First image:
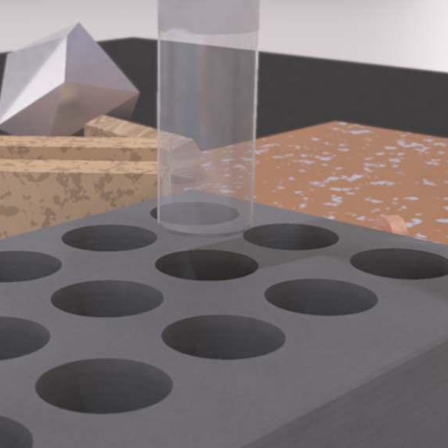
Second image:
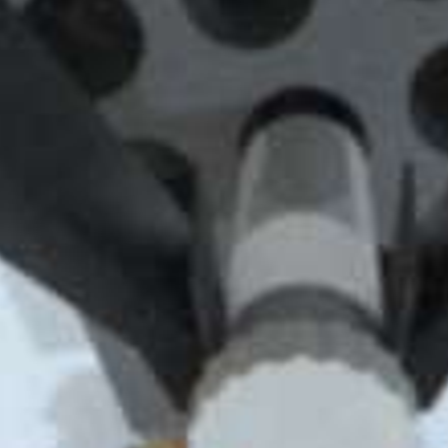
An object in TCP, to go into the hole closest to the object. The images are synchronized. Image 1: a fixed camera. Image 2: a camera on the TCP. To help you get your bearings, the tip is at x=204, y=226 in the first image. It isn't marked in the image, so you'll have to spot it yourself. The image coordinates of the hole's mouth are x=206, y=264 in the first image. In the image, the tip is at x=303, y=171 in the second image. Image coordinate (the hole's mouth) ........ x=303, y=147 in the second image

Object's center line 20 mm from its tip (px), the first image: x=206, y=112
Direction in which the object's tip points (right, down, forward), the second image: [0.01, -0.53, 0.85]
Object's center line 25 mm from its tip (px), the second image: x=303, y=248
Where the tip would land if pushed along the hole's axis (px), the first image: x=204, y=263
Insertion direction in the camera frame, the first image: [0.00, 0.94, 0.34]
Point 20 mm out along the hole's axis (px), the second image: x=303, y=202

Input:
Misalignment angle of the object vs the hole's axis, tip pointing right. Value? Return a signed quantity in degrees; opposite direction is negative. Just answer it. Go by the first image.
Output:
0

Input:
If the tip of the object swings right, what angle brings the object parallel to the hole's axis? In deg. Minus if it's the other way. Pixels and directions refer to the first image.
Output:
0
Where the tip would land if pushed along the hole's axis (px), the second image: x=303, y=153
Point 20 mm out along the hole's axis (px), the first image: x=208, y=153

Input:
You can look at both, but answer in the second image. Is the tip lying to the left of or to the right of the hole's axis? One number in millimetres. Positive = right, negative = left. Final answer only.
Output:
0.0
